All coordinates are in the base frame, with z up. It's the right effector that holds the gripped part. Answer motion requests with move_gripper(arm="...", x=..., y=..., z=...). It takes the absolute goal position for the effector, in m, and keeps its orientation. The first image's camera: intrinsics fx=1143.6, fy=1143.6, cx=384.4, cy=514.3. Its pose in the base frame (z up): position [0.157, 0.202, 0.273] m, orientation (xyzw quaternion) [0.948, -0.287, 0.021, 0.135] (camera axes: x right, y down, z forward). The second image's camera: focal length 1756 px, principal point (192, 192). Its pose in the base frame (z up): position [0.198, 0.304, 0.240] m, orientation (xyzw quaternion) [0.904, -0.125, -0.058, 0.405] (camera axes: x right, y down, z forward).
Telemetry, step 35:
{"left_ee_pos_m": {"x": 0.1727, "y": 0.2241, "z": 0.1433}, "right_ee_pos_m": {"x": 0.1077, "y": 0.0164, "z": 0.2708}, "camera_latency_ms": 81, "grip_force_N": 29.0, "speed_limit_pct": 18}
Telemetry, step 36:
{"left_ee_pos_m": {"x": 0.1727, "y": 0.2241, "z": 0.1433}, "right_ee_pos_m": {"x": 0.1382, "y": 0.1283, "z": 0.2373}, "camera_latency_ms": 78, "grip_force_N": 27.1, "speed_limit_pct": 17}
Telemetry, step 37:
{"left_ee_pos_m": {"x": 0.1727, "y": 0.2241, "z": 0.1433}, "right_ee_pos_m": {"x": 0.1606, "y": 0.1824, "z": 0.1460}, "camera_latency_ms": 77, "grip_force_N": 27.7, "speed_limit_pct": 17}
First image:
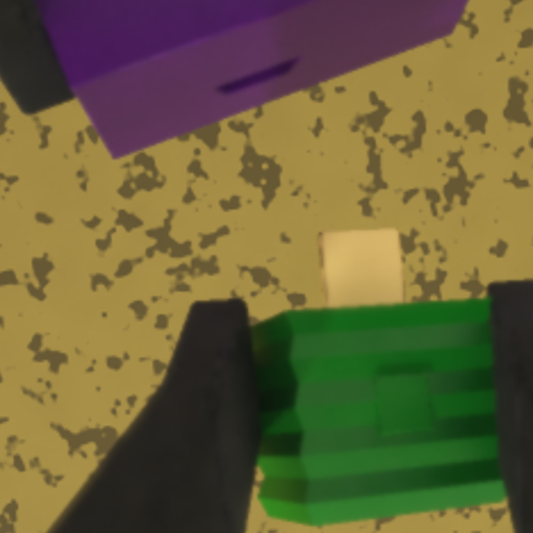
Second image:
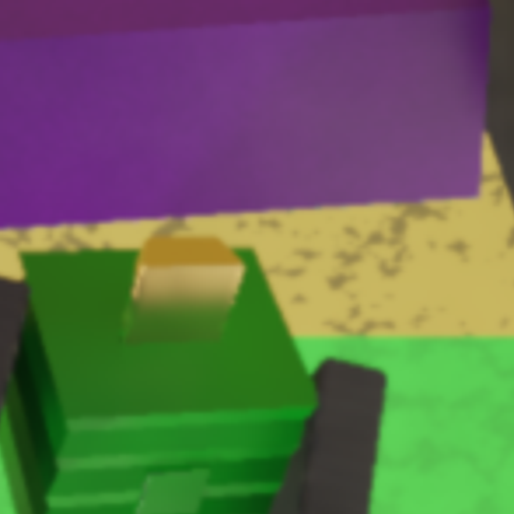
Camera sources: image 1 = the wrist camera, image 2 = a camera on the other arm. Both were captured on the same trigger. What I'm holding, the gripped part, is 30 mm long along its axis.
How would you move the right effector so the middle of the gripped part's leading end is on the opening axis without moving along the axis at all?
move_gripper(arm="right", x=0.1571, y=0.1832, z=0.1463)
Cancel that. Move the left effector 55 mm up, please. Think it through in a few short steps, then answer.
Now at {"x": 0.1727, "y": 0.2241, "z": 0.1433}
Move by {"x": 0.0000, "y": 0.0000, "z": 0.0550}
x: 0.1727 + 0.0000 = 0.1727
y: 0.2241 + 0.0000 = 0.2241
z: 0.1433 + 0.0550 = 0.1983
So: move_gripper(arm="left", x=0.1727, y=0.2241, z=0.1983)
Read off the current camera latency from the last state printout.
77 ms
